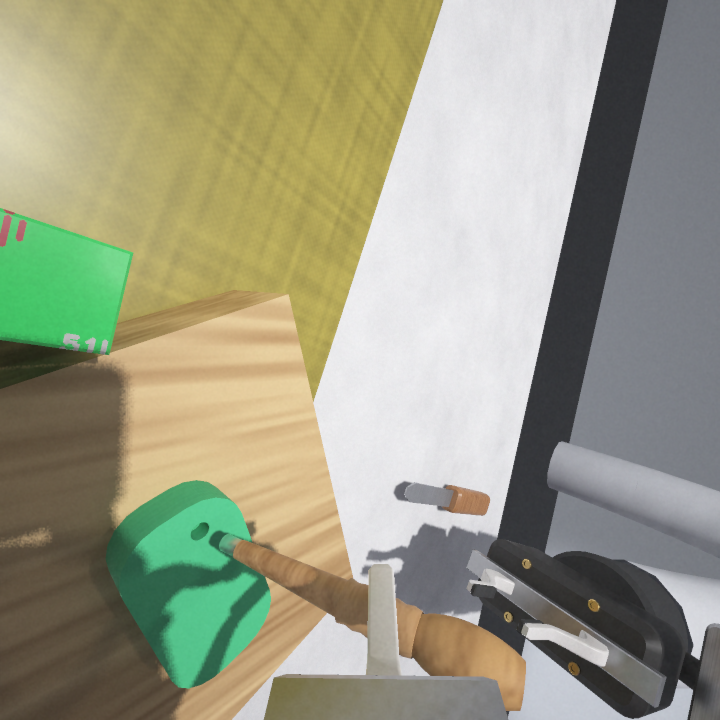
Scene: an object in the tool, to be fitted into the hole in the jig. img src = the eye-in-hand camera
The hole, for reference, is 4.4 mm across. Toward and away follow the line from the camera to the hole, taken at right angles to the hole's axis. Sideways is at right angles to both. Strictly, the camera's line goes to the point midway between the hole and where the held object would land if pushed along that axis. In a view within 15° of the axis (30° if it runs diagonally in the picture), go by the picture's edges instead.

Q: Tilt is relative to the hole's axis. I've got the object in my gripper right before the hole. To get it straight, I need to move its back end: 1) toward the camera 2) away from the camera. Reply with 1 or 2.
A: 1

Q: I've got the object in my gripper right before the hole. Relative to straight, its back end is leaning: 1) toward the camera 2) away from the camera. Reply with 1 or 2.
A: 2

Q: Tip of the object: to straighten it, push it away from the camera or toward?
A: Away

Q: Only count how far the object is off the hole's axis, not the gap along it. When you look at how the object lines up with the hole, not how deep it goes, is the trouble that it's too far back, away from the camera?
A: Yes

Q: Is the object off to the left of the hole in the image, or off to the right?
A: It's off to the right.

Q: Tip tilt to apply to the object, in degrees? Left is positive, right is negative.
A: -15°
